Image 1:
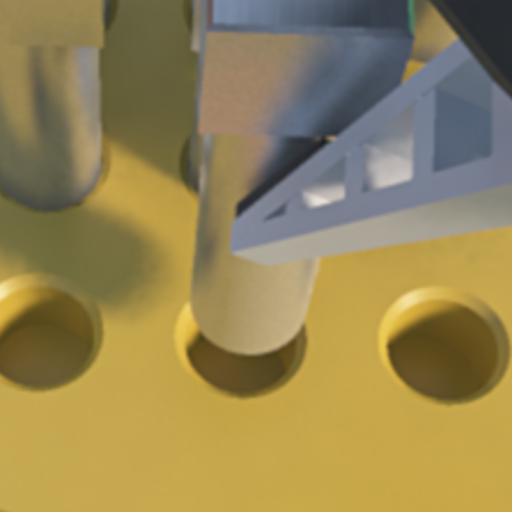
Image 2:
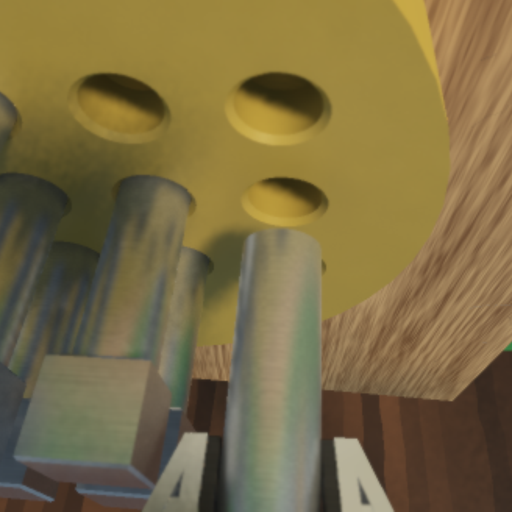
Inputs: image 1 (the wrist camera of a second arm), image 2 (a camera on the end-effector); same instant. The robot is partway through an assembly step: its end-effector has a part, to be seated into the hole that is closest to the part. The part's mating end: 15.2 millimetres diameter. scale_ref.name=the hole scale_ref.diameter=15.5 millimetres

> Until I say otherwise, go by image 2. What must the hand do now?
It's lined up and straight, so slide it straight in.
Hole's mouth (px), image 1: (241, 338)
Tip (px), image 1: (248, 301)
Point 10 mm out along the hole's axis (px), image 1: (247, 303)
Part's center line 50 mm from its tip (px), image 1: (292, 51)
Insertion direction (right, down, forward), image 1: [-0.02, 0.35, 0.94]
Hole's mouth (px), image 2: (284, 203)
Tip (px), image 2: (282, 248)
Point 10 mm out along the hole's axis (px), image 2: (282, 245)
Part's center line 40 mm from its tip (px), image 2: (269, 488)
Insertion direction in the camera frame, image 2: [0.08, -0.76, 0.65]
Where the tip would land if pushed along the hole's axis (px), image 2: (284, 203)
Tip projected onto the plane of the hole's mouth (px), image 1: (241, 338)

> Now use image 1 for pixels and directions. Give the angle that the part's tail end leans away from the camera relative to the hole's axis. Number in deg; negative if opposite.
0

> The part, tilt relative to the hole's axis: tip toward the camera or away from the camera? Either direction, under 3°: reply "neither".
neither
